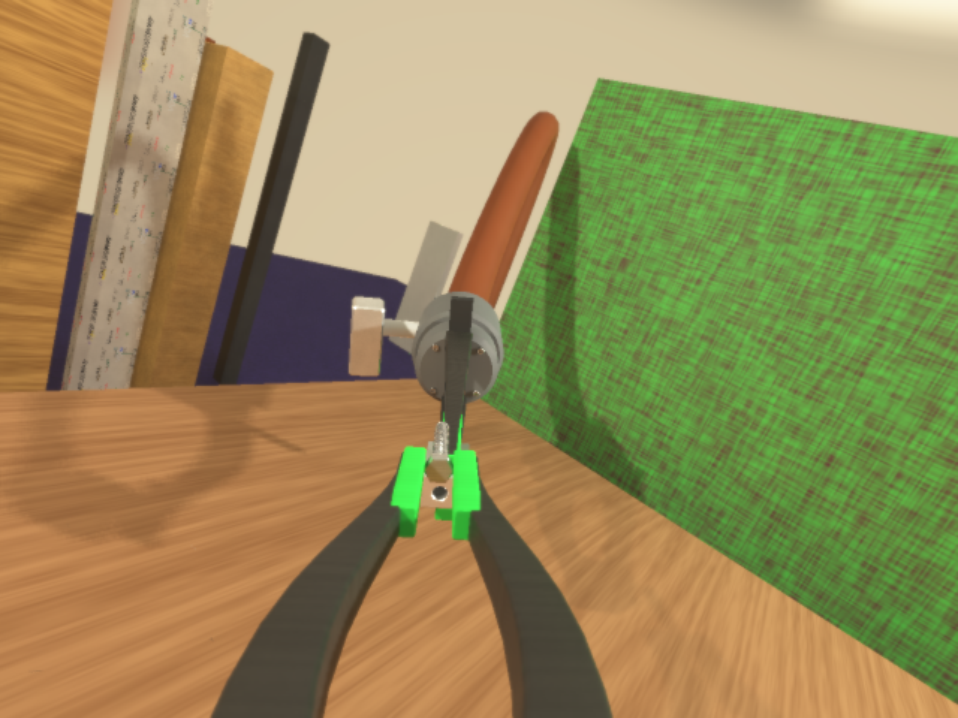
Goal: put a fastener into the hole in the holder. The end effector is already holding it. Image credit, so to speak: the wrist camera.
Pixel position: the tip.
(442, 428)

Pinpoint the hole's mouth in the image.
(439, 493)

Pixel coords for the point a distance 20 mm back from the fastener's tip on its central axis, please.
(440, 445)

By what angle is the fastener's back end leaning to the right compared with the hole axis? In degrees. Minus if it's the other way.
+1

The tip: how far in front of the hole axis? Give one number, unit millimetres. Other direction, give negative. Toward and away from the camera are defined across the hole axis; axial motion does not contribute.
+32
